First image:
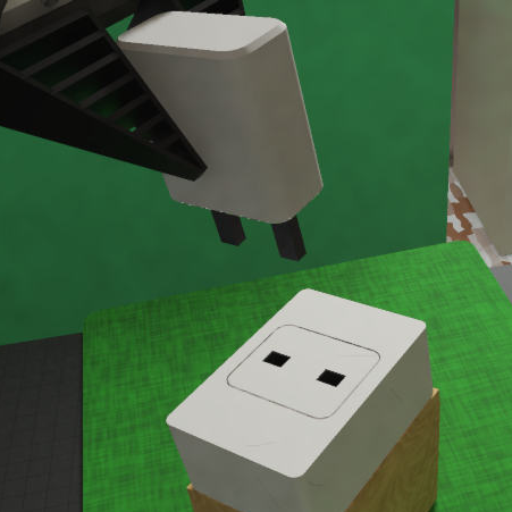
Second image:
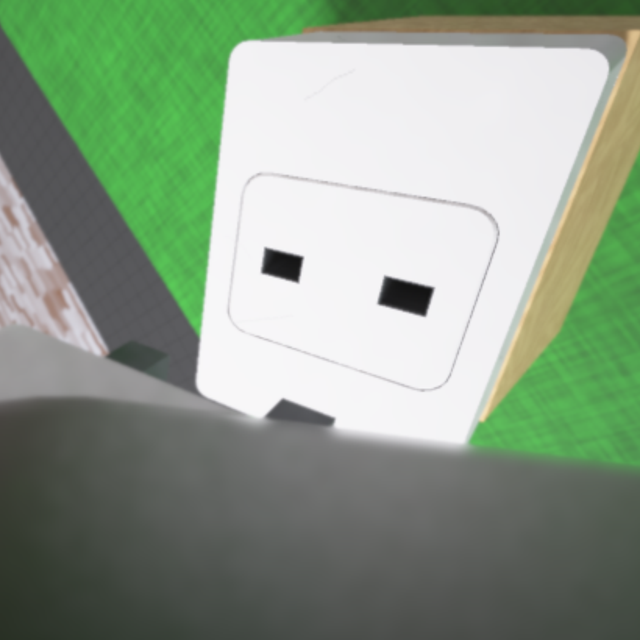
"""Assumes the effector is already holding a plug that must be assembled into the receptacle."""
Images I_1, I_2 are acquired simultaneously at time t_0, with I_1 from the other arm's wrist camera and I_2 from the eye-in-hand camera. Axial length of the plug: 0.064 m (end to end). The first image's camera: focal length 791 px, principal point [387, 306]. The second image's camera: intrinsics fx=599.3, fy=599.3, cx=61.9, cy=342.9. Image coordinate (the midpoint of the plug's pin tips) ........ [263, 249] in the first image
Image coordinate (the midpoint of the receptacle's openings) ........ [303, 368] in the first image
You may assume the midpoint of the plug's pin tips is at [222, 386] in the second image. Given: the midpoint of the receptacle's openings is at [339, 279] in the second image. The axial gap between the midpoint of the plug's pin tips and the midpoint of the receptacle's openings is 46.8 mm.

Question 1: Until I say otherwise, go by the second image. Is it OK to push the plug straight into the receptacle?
No. Swing the plug's tail end 3 deg down in the image, pivoting on its leading end. Move the plug 2.3 mm left and 2.0 mm down in the image. Then push it straight in.
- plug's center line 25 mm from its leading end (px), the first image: [240, 173]
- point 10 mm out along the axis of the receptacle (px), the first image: [297, 344]
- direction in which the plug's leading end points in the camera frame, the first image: [0.15, 0.76, 0.63]
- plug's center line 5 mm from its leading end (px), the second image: [202, 402]
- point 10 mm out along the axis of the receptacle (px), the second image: [317, 298]
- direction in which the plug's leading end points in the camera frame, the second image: [0.67, -0.35, 0.66]
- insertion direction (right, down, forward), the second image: [0.67, -0.38, 0.63]
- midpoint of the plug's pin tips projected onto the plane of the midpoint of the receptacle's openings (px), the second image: [355, 273]
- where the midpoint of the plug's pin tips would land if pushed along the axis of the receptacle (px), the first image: [294, 369]
